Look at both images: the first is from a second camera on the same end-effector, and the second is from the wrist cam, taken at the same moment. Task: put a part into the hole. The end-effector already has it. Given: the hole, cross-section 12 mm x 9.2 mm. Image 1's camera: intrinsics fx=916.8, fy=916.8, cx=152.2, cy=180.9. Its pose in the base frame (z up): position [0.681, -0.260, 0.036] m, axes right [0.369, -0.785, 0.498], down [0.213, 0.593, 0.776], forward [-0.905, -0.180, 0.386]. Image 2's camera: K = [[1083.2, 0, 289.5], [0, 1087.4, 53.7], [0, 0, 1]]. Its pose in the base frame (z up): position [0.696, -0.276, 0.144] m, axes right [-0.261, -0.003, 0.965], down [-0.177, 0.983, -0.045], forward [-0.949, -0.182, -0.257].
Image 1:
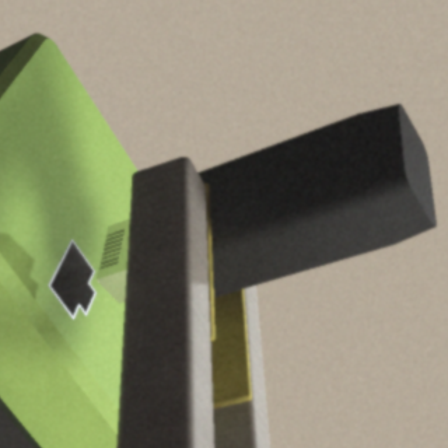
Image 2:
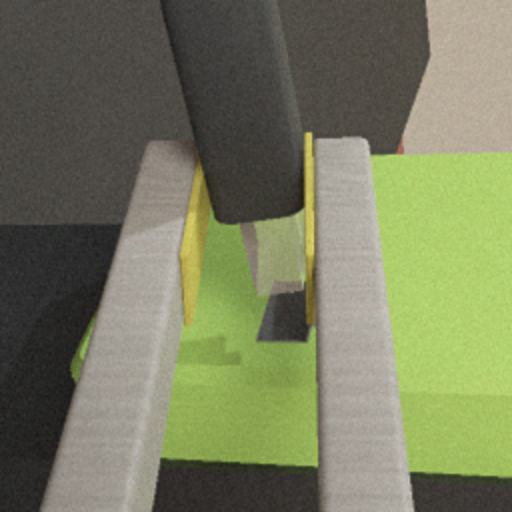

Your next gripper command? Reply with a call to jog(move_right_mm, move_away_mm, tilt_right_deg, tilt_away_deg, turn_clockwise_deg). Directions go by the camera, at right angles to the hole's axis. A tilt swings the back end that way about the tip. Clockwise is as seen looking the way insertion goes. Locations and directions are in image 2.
jog(0.0, -0.1, 0, 0, 12)
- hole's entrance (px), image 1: (72, 278)
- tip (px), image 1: (112, 264)
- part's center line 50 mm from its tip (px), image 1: (403, 168)
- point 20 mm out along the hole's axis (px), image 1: (172, 245)
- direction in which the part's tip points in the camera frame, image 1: [-0.84, 0.31, 0.45]
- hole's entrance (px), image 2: (290, 310)
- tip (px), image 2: (280, 266)
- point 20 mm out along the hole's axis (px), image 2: (265, 201)
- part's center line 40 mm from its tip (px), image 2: (225, 19)
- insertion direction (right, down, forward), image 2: [0.17, 0.86, 0.48]
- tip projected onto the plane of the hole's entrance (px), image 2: (290, 310)
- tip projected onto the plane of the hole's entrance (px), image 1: (72, 278)
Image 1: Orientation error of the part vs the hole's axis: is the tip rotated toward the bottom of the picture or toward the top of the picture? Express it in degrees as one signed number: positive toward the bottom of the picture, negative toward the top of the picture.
0
